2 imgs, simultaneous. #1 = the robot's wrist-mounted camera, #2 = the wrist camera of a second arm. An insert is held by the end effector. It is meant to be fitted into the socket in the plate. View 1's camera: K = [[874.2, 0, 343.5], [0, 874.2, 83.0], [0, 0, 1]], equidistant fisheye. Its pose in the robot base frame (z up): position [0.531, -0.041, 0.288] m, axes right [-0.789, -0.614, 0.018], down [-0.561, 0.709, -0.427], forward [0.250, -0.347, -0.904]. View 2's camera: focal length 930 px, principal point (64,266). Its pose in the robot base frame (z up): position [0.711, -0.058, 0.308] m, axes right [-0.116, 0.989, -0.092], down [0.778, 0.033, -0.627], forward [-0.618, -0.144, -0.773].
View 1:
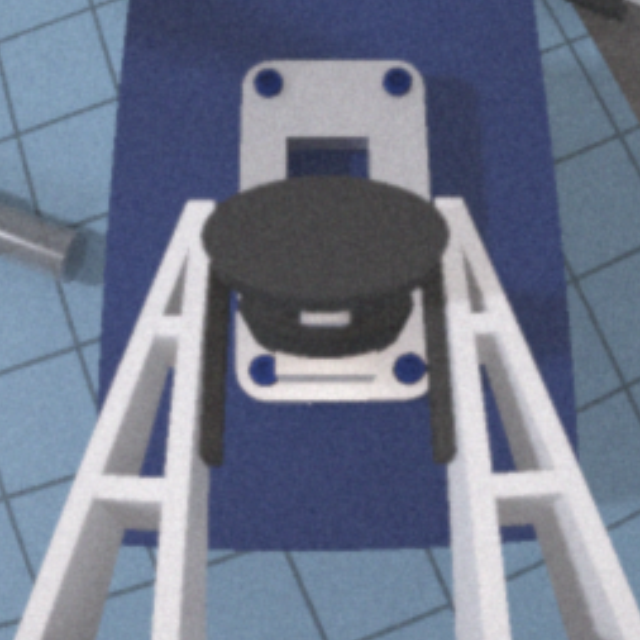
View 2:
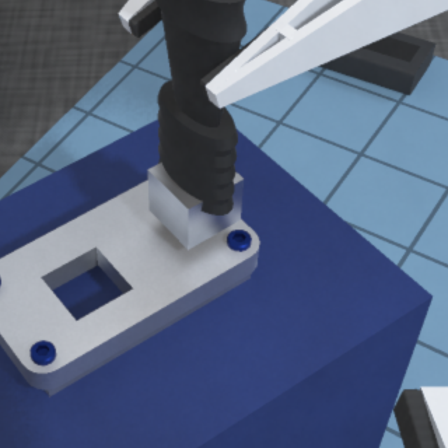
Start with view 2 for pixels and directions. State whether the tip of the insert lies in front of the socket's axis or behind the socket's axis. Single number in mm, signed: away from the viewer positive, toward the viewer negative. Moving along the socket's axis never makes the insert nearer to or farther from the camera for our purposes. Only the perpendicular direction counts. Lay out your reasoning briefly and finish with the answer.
View 2: tip at (194,217), socket at (86,282)
View 1: tip at (326,339), socket at (328,176)
Let g be the gap along the axis, d the offset away from view 2's camera, and s the offset to the right in view 2
s ≈ 28.5 mm
In view 2 it looks 13.8 mm out along the axis: 0.62 g + 0.78 d - 0.08 s = 13.8
In view 1 it looks -30.7 mm out along the axis: 0.33 g - 0.51 d - 0.8 s = -30.7
Solving: g = 3.6 mm, d = 17.8 mm
So: 17.8
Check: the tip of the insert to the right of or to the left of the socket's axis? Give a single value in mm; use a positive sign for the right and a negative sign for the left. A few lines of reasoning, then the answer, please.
Tip at (194,217), socket at (86,282)
Gap along the axis ≈ 3.3 mm
Pushed straight in, it lands at (194,225)
Its miss has a component of 109.8 px to the right
Scale that way ≈ 3.85 px/mm
Offset = 109.8 / 3.85 = 28.5 mm
So: 28.5
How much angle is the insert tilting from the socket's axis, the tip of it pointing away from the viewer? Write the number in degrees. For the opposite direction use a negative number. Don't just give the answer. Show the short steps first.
If it were straight, the insert would be seen about 42° from end-on
It's seen about 42° from end-on
Its upper end leans 42 - 42 = 0°
So: 0
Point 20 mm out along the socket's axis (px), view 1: (328,139)
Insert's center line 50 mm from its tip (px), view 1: (325,283)
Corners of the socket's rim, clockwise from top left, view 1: (285,136), (369,136), (371,216), (285,217)
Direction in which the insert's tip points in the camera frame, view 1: [-0.02, 0.43, 0.90]
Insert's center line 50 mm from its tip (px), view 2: (197,65)
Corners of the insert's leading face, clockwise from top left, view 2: (151,212), (200,185), (238,221), (188,249)
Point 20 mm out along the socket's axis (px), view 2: (80,231)
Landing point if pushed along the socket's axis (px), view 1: (326,341)
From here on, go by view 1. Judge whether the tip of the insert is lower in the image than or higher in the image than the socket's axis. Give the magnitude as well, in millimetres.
Lower, 33.6 mm
